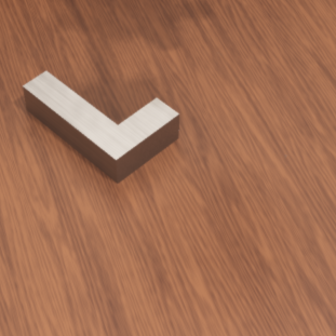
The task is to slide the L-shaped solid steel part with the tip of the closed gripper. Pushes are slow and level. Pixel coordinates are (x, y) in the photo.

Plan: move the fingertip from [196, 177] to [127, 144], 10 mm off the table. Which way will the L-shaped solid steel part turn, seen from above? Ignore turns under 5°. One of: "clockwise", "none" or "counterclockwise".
none
